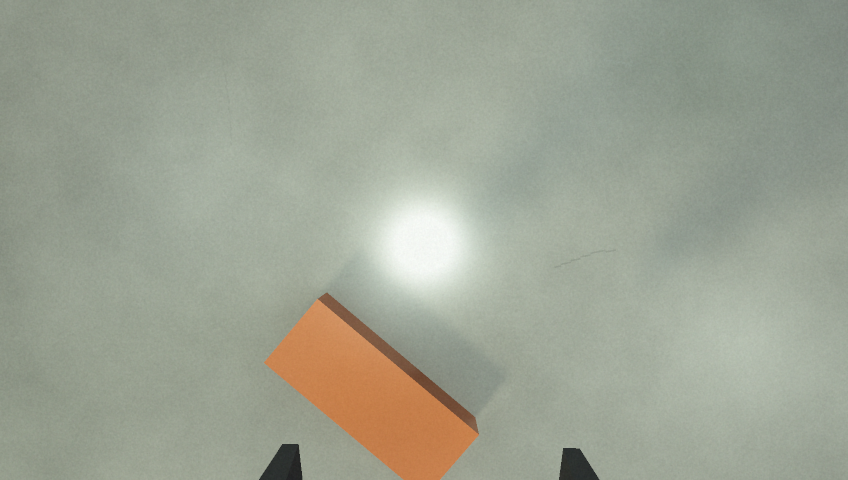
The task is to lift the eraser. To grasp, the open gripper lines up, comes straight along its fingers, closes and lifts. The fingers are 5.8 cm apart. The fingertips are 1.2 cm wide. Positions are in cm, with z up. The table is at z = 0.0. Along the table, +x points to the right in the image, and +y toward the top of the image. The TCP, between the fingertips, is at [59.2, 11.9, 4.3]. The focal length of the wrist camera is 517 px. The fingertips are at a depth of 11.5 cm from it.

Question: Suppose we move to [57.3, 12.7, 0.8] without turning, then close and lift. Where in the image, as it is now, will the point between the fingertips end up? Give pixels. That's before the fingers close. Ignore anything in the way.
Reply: [362, 379]

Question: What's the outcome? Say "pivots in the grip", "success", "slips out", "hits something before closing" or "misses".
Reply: success
